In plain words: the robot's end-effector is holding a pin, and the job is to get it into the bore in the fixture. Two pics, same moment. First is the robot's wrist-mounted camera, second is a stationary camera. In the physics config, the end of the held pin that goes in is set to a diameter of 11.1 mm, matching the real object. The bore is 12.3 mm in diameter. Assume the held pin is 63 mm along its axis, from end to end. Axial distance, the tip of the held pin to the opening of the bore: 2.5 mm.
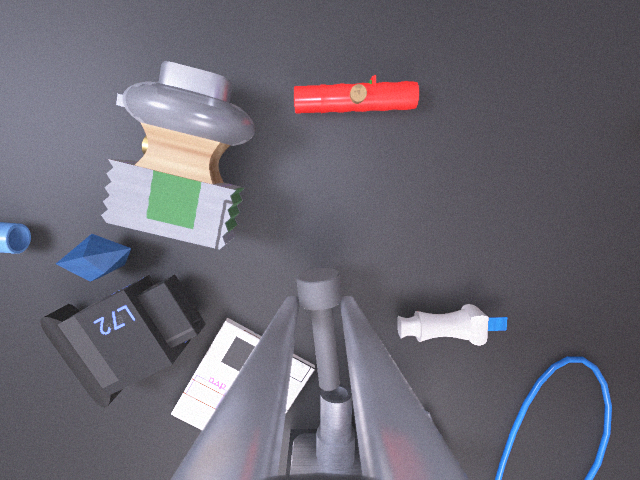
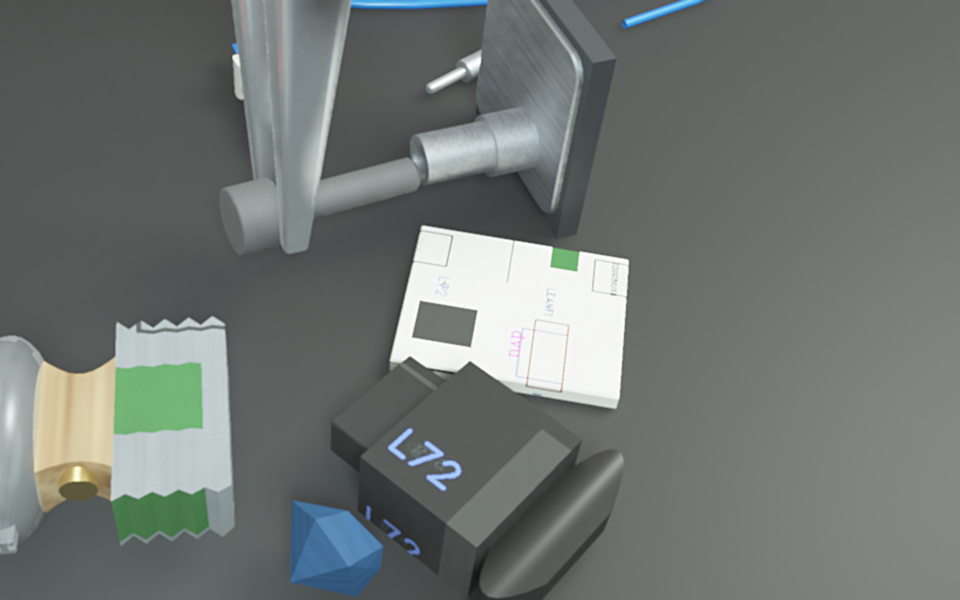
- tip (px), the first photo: (329, 386)
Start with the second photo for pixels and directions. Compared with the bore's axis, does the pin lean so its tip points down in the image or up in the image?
up
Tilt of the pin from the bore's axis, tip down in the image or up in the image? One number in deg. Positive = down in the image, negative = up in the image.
-3
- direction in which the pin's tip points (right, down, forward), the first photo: [0.10, 0.97, 0.23]
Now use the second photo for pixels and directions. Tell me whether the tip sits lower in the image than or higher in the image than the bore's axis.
lower
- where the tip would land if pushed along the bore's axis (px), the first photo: (329, 390)
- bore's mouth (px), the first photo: (336, 393)
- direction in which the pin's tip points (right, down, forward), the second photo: [0.87, -0.28, 0.42]
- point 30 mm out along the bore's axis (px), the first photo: (336, 340)
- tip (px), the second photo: (415, 172)
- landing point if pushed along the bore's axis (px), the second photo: (422, 171)
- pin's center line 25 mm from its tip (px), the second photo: (345, 191)
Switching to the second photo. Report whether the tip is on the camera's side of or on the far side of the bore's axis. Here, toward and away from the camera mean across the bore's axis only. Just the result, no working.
camera's side
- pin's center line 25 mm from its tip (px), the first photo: (325, 344)
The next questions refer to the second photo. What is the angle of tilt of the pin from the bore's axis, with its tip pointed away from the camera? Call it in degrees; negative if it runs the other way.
5
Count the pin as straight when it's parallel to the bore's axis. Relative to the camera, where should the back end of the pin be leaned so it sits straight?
Away from the camera
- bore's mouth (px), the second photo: (419, 160)
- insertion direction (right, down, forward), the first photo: [0.00, 0.98, 0.20]
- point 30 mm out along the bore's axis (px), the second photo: (331, 178)
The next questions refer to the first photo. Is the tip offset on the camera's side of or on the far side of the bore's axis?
far side
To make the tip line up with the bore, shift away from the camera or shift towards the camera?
towards
